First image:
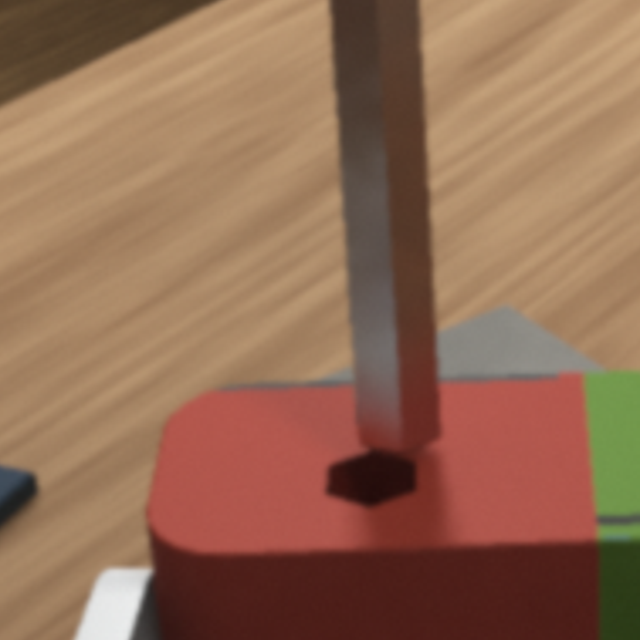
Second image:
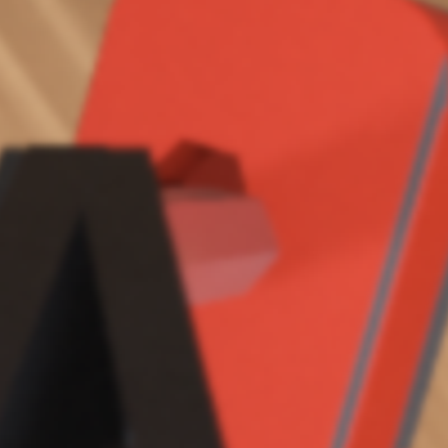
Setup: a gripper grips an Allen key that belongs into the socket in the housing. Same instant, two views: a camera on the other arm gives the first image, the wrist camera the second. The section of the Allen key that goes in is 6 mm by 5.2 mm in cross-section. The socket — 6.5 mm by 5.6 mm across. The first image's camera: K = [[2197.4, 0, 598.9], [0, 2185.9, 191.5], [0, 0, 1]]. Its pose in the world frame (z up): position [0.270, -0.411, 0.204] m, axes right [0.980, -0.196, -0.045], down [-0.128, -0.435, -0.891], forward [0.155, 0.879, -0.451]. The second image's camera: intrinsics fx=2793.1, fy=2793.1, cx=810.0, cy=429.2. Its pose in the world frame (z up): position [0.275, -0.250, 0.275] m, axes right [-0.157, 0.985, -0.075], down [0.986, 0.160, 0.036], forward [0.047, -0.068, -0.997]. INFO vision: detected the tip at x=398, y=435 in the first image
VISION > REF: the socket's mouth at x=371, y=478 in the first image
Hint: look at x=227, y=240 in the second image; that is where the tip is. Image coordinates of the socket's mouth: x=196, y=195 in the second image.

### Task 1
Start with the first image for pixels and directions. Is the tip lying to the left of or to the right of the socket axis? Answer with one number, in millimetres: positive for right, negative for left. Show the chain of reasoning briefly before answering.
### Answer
Tip at x=398, y=435, socket at x=371, y=478
Gap along the axis ≈ 1.4 mm
Pushed straight in, it lands at x=399, y=452
Its miss has a component of 30.0 px right
Scale that way ≈ 15.93 px/mm
Offset = 30.0 / 15.93 = 1.9 mm
So: 1.9
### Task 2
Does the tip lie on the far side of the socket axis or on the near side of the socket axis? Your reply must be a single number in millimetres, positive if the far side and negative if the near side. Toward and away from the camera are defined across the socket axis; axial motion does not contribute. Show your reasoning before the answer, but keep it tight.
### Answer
The first image: tip at x=398, y=435, socket at x=371, y=478
The second image: tip at x=227, y=240, socket at x=196, y=195
Let g be the gap along the axis, d the offset away from the first image's camera, and s the offset to the right in the first image
s ≈ 1.9 mm
In the first image it looks 2.6 mm out along the axis: 0.82 g + 0.57 d = 2.6
In the second image it looks -1.7 mm out along the axis: 0.31 g - 0.93 d + 0.18 s = -1.7
Solving: g = 1.3 mm, d = 2.6 mm
So: 2.6
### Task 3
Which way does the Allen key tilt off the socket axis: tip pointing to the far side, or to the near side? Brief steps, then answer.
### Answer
Tip at x=398, y=435
20 mm back along its center line: x=381, y=140
If it were straight, that would be at x=382, y=153
The difference has a component of 14.4 px to the far side
At about 7.31 px/mm, that's 14.4 / 7.31 = 2.0 mm
Its tail end leans asin(2.0 / 20) = 6° that way, so its tip points to the near side
So: Near side
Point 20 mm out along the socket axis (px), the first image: x=353, y=195
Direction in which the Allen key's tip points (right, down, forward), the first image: [0.02, 0.93, 0.37]
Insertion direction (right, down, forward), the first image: [0.01, 0.89, 0.46]
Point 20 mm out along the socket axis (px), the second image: x=63, y=190
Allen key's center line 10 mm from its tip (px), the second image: x=185, y=245
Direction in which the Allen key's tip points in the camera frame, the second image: [0.00, -0.09, 1.00]
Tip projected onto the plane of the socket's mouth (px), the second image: x=234, y=240
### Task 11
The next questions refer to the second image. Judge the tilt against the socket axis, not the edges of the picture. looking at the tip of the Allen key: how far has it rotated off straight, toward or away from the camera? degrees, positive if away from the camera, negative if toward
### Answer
+6°
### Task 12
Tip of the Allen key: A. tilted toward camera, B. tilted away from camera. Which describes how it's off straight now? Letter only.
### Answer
B
